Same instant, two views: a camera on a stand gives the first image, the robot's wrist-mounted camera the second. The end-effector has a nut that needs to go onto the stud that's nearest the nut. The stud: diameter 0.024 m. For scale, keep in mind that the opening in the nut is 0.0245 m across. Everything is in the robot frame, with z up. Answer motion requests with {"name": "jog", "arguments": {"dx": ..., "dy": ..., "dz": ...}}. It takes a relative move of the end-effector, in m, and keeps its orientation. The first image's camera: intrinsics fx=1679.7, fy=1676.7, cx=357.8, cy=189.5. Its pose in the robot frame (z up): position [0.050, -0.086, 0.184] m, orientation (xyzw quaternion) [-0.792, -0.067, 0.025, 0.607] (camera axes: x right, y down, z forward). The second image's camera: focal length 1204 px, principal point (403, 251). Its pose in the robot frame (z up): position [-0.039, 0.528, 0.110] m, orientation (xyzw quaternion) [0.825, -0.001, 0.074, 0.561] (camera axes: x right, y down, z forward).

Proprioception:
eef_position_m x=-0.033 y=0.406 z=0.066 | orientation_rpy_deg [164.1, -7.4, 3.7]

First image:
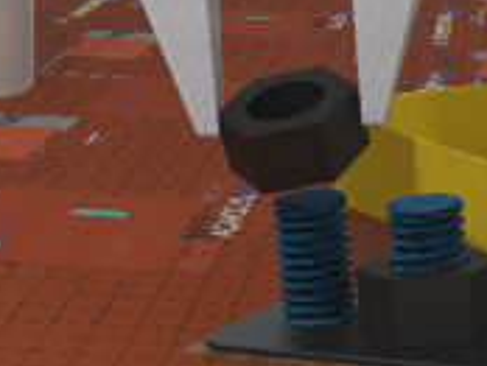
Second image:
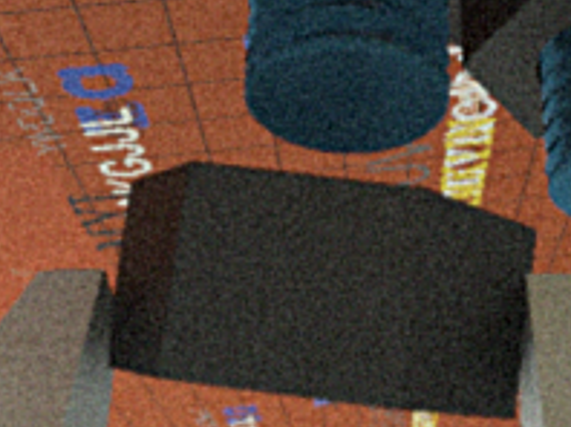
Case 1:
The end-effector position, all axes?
x=-0.033 y=0.406 z=0.066
